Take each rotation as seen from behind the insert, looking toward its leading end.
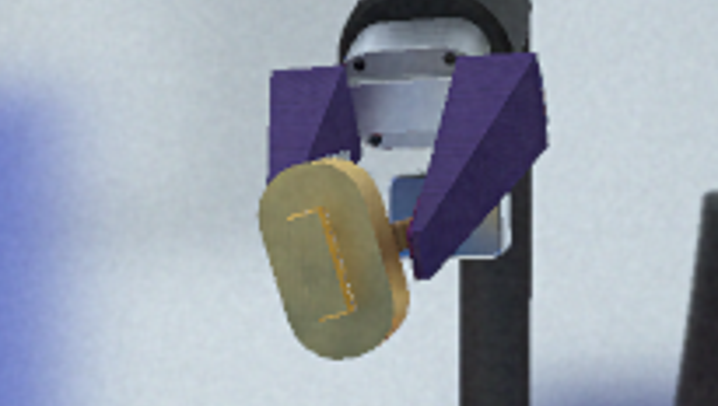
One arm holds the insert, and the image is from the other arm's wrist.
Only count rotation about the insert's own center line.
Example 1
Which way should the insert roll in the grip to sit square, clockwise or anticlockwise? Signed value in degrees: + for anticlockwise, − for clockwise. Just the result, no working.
14
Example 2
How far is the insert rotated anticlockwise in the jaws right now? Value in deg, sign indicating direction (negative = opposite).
-14
